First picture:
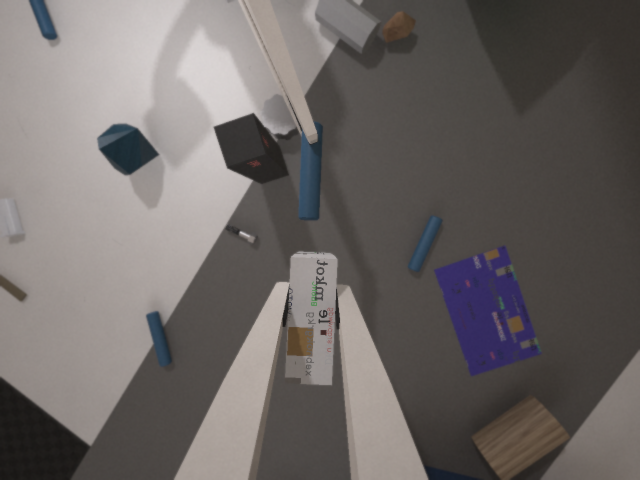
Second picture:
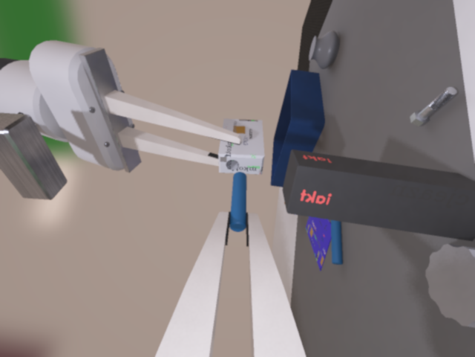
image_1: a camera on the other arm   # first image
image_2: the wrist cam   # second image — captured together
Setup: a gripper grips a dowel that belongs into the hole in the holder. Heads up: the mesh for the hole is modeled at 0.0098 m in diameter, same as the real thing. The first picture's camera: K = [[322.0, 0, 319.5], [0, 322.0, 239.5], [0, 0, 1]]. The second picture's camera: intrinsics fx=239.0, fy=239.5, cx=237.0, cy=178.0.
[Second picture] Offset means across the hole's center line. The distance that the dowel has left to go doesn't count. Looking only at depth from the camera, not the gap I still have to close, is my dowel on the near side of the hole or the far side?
It's on the near side.
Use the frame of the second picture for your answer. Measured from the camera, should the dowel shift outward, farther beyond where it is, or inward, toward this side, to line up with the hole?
Outward
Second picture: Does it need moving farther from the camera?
Yes.
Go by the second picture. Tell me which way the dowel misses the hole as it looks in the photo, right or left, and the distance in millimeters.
Right, 5.7 millimeters
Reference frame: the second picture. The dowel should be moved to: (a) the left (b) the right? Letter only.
a
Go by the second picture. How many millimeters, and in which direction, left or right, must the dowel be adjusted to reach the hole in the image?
5.7 mm, left
